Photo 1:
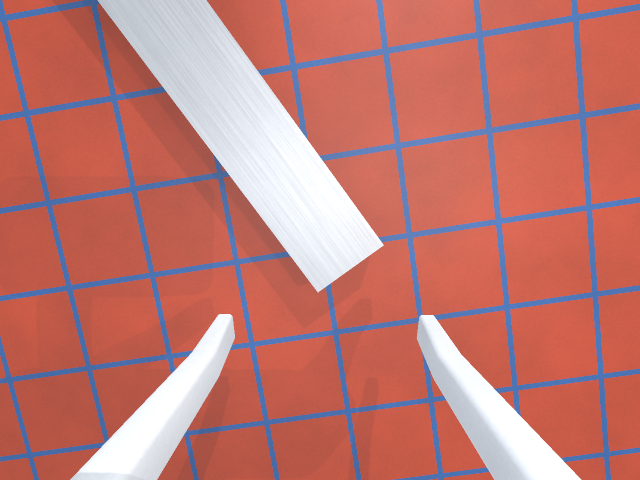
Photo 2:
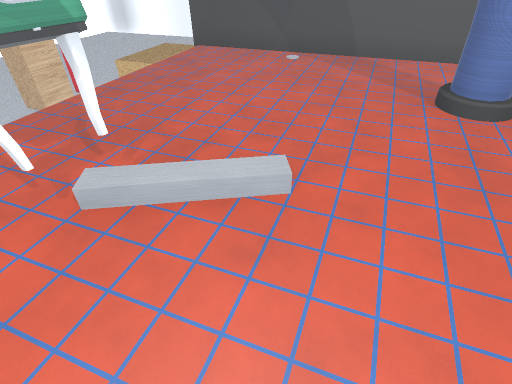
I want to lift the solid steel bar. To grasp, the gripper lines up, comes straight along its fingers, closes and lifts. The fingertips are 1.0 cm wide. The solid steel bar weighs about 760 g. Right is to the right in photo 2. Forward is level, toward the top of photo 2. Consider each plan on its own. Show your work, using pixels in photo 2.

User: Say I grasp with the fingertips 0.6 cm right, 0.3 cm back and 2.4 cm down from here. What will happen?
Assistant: Open fingertips: (50, 196) and (114, 161)
Their height above the table: 1.2 cm
Way in: clear.
The fingers overlap it by 0.7 cm from their tips.
They meet a corner or a slope.
That's too steep for friction to hold.
Answer: It slips out as the fingers close.

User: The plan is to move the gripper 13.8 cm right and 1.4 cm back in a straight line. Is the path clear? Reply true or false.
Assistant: Path of the gripper's tip: (69, 150) to (242, 157)
Height above the table: 3.6 cm to 3.6 cm
Nothing is in the way.
Answer: true

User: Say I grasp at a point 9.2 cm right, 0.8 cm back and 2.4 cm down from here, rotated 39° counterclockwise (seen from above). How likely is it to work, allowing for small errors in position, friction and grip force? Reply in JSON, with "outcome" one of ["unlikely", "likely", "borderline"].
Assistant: Open fingertips: (188, 161) and (187, 202)
Their height above the table: 1.2 cm
Way in: clear.
The fingers overlap it by 0.9 cm from their tips.
Width at the pads: 2.9 cm
Once gripped, the pads press on it head-on.
Weight: about 760 g
Center of mass: (188, 180)
The pads can hold that.
Answer: {"outcome": "likely"}

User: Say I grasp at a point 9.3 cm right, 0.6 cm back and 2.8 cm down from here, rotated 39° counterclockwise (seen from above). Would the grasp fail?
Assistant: Open fingertips: (189, 163) and (189, 203)
Their height above the table: 0.8 cm
Way in: clear.
The fingers overlap it by 1.3 cm from their tips.
Width at the pads: 2.9 cm
Once gripped, the pads press on it head-on.
Weight: about 760 g
Center of mass: (188, 180)
The pads can hold that.
Answer: No.
